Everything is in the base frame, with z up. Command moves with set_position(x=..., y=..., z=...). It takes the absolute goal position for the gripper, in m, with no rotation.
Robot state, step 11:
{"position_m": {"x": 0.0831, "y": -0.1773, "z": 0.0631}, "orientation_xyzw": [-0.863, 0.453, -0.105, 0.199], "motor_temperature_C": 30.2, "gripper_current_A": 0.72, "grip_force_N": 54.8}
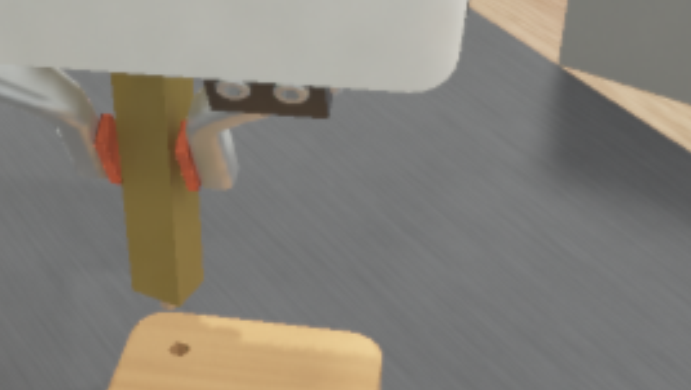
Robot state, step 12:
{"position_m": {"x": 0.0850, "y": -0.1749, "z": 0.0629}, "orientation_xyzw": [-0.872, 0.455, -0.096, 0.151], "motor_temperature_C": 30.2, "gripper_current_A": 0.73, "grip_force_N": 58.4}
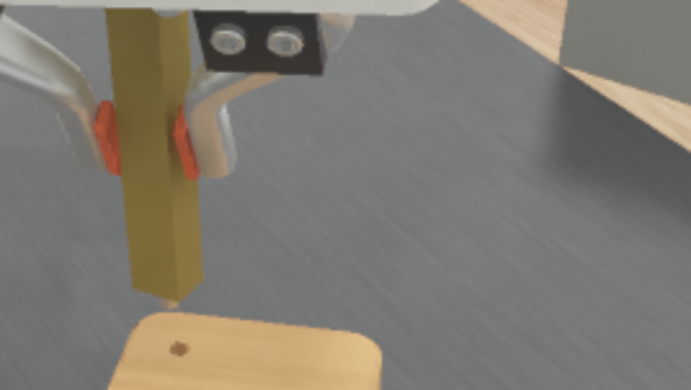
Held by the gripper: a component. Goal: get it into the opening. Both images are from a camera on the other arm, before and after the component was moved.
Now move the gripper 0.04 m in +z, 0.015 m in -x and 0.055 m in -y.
set_position(x=0.0700, y=-0.2299, z=0.1029)
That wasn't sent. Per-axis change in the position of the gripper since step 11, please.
{"x": 0.0019, "y": 0.0024, "z": -0.0002}
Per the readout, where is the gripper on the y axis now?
-0.1749 m
